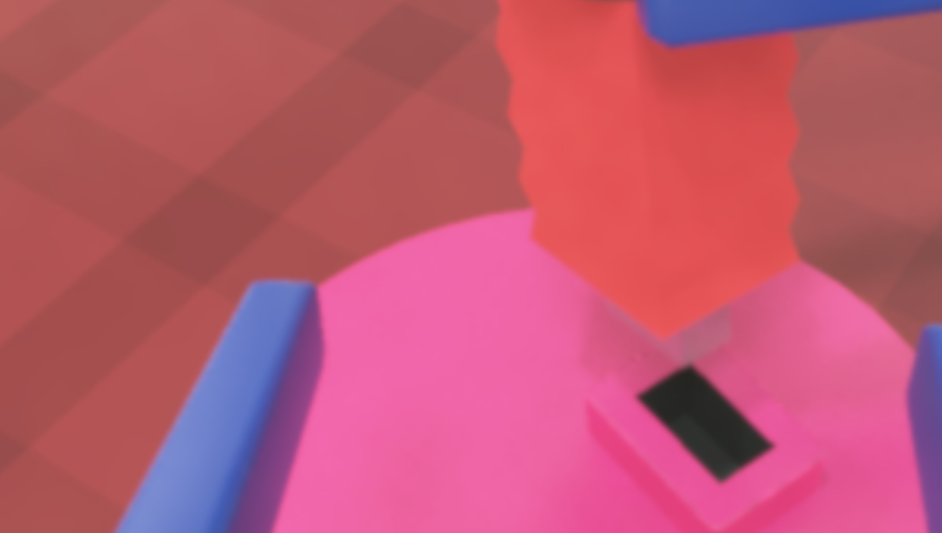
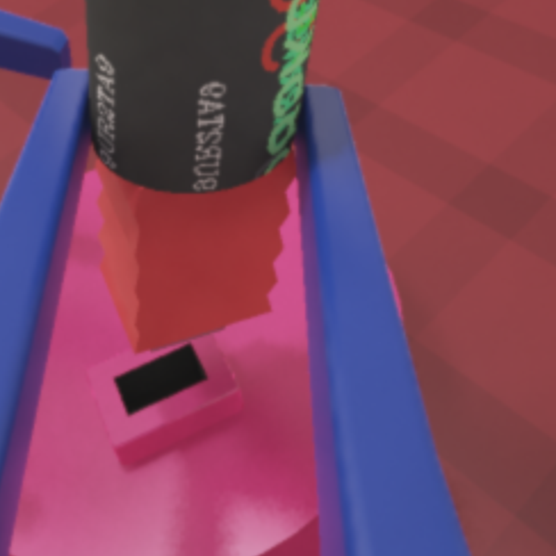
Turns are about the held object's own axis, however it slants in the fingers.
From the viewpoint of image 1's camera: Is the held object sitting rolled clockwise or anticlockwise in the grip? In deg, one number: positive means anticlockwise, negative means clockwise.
25

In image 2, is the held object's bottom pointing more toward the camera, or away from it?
Away

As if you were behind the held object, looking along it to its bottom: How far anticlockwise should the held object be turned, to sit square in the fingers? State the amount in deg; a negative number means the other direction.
-25
